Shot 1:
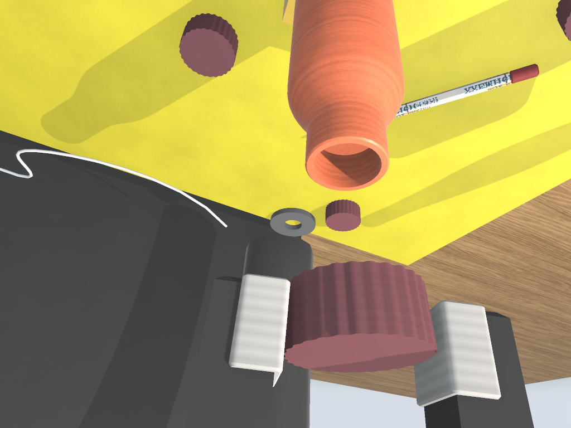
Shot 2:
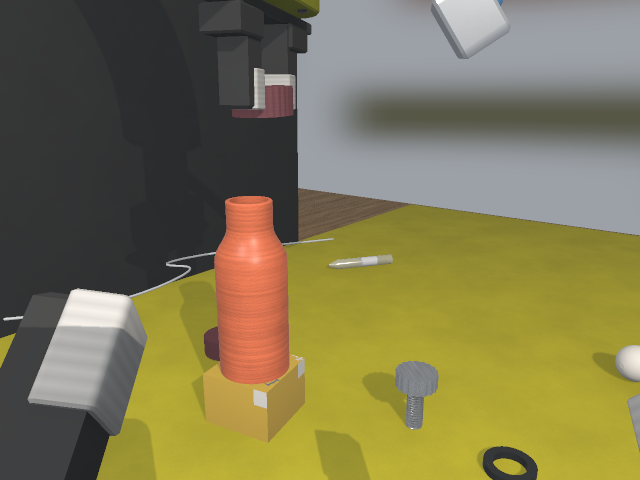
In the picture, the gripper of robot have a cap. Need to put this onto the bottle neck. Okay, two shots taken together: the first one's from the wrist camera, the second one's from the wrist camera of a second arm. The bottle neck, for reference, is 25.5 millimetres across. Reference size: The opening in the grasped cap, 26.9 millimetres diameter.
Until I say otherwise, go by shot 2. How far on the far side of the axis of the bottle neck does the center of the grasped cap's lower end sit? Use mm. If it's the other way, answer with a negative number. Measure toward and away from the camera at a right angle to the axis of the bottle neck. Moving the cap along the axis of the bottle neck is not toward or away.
-2

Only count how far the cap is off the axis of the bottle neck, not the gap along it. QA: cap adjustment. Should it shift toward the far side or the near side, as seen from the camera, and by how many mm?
Far side, 2 mm

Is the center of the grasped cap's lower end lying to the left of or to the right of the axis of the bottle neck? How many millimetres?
9 mm right

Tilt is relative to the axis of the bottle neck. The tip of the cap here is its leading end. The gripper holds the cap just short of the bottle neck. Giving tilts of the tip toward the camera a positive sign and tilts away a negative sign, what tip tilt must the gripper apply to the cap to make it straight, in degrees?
+3°
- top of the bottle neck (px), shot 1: x=346, y=166
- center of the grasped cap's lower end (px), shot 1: x=352, y=291
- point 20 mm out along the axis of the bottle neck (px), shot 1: x=348, y=222
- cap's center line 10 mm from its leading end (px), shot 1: x=356, y=335
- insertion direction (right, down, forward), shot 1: [0.06, -0.83, 0.55]
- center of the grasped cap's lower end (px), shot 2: x=263, y=115
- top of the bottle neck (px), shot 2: x=248, y=200
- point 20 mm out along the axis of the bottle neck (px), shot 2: x=247, y=162
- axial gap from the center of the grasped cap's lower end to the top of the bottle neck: 45 mm
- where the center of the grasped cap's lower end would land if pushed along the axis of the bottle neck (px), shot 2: x=265, y=200
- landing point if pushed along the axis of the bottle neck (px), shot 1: x=348, y=146

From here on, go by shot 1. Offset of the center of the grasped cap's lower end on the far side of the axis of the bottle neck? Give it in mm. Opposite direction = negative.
-9

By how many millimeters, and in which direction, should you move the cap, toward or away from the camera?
9 mm away from the camera
